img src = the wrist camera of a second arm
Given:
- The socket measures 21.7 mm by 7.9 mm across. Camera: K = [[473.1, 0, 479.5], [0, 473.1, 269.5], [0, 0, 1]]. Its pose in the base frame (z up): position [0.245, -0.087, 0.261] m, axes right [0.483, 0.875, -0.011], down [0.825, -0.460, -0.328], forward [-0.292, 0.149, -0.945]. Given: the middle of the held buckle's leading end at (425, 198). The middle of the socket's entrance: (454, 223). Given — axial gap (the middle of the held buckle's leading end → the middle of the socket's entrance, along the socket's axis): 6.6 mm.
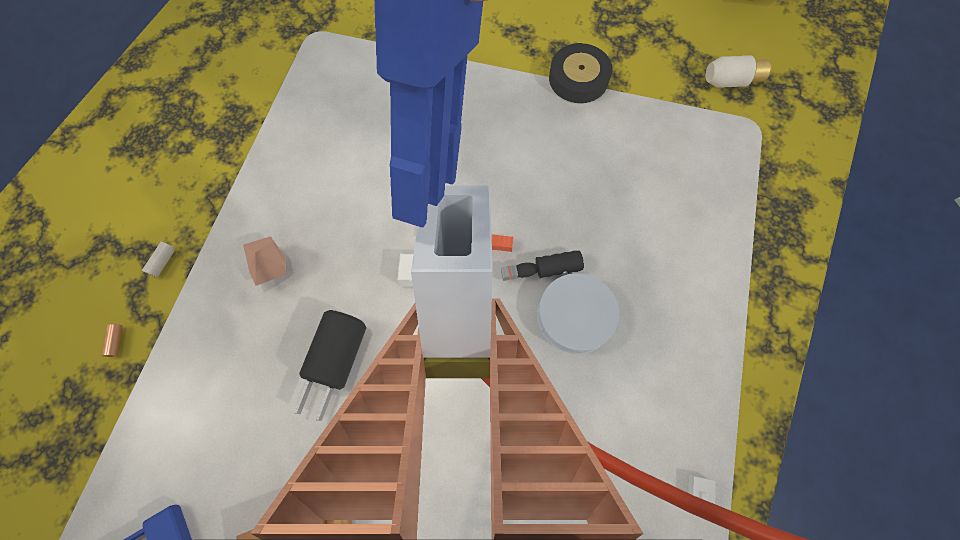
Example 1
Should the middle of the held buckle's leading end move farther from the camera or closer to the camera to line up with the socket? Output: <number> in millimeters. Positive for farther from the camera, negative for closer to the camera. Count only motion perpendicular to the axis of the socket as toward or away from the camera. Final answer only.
-0.9

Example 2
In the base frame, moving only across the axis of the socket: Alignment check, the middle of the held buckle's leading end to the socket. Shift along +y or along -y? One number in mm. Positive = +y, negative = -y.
+5.1

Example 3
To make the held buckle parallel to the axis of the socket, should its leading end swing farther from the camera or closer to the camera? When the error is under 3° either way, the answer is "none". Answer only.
none

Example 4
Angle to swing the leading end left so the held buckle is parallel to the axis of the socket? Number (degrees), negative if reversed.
-7

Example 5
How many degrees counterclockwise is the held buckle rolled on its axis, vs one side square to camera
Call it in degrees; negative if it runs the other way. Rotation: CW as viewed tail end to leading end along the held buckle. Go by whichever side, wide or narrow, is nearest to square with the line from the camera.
-22

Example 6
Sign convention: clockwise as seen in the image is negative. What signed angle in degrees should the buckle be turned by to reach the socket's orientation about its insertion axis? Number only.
19

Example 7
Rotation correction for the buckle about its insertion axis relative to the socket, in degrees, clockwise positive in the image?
-19

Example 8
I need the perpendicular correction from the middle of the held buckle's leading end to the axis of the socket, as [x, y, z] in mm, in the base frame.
[3.1, 5.1, 0.0]

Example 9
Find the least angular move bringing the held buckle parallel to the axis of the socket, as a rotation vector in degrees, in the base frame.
[5, -3, 3]

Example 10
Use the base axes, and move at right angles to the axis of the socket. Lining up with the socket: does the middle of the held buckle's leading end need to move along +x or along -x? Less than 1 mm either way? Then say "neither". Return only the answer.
+x
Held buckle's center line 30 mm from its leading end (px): (432, 54)
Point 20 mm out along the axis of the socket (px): (450, 142)
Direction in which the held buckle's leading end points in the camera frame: [-0.12, 0.70, 0.70]
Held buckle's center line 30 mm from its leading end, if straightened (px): (411, 52)
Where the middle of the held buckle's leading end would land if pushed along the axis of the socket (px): (428, 222)
